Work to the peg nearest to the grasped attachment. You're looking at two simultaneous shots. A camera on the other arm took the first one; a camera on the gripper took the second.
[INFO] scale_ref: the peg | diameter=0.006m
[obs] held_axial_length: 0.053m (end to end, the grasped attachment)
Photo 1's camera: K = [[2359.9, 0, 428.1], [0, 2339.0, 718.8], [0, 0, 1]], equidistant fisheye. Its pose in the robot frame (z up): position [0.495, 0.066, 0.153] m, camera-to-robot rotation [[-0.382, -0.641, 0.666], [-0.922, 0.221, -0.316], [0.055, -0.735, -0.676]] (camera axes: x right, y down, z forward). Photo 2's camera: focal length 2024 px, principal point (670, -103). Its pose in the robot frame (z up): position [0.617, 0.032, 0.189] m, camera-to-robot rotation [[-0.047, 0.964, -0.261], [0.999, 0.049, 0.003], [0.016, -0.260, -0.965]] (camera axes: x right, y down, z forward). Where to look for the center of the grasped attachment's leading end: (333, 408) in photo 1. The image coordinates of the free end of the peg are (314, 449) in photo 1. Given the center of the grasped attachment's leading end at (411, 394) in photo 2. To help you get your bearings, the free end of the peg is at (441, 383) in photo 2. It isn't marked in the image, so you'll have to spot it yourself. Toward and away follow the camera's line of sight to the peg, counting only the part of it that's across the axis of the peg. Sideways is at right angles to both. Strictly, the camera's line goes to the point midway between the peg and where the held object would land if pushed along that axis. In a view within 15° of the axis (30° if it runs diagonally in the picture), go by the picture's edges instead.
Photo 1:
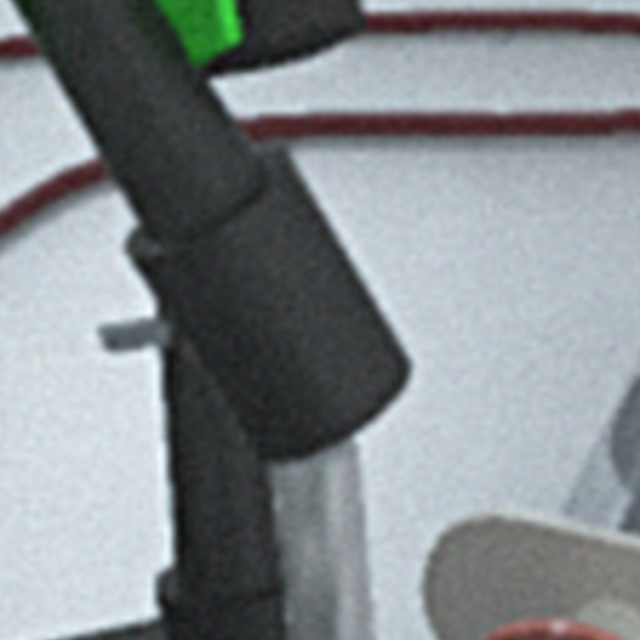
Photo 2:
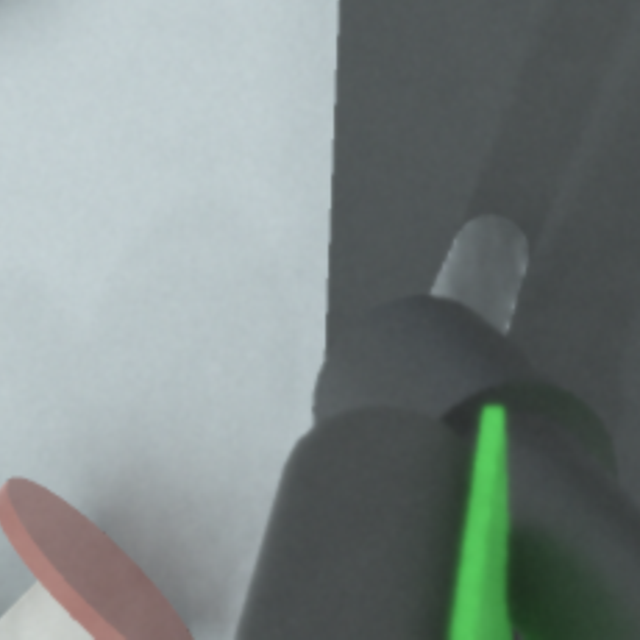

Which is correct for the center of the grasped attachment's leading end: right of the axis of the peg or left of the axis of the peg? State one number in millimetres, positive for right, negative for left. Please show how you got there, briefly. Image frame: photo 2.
Leading end at (411, 394), peg at (441, 383)
Gap along the axis ≈ 2.6 mm
Pushed straight on, it lands at (417, 381)
Its miss has a component of 23.8 px left
Scale that way ≈ 16.22 px/mm
Offset = 23.8 / 16.22 = 1.5 mm
So: -1.5
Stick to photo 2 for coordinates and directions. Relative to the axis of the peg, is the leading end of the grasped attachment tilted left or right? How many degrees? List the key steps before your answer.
Leading end at (411, 394)
30 mm back along its center line: (606, 596)
If it were straight, that would be at (327, 595)
The difference has a component of 263.3 px right
At about 21.59 px/mm, that's 263.3 / 21.59 = 12.2 mm
Its tail end leans asin(12.2 / 30) = 24° that way, so its leading end points left
So: left, 24 degrees
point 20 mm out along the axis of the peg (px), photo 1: (288, 159)
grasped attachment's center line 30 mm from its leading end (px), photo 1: (102, 33)
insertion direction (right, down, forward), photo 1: [0.07, 0.90, 0.43]
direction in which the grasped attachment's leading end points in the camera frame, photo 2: [-0.42, -0.10, 0.90]
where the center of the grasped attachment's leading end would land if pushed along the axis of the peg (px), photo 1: (336, 445)
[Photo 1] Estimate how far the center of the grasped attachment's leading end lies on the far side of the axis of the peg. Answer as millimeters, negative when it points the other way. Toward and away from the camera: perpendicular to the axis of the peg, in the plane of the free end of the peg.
0.4
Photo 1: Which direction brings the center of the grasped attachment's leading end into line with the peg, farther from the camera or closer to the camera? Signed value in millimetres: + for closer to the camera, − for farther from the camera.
0.4
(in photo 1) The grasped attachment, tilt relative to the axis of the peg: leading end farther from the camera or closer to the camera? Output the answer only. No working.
farther
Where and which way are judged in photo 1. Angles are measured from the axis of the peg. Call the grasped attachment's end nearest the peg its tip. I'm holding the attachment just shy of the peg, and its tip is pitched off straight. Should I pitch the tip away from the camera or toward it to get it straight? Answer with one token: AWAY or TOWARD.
TOWARD
